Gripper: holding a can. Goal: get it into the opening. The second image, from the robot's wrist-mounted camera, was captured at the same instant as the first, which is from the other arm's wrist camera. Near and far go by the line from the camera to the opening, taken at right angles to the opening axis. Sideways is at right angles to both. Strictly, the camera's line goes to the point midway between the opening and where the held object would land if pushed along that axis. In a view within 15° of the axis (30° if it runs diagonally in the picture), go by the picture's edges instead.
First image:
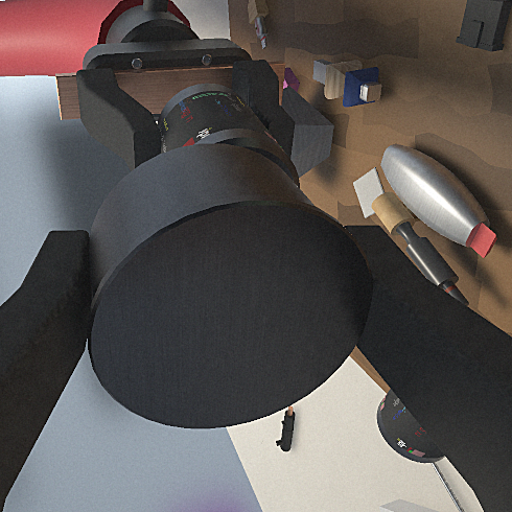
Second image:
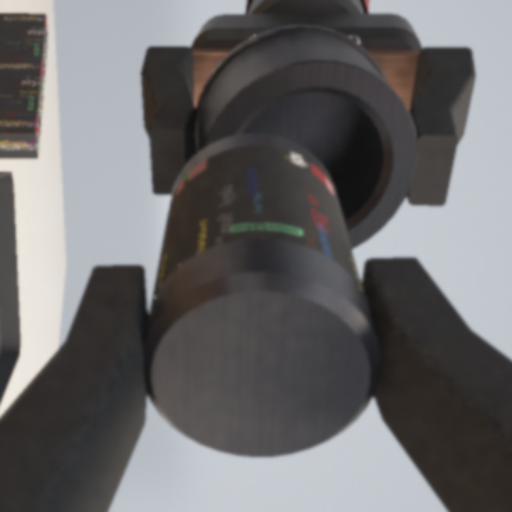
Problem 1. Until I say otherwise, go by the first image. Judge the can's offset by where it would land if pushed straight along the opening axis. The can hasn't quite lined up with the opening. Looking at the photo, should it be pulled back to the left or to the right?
It should be pulled back to the left.
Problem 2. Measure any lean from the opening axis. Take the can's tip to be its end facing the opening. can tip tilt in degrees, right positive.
-3
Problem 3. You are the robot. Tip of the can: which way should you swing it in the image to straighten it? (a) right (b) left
a
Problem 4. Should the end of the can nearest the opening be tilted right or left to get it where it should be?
right
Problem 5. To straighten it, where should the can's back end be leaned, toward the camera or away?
It should be leaned toward the camera.
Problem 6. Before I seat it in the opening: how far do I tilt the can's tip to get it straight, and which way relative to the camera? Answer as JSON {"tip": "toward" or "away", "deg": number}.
{"tip": "away", "deg": 2}
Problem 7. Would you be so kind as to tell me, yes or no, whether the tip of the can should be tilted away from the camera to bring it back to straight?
Yes
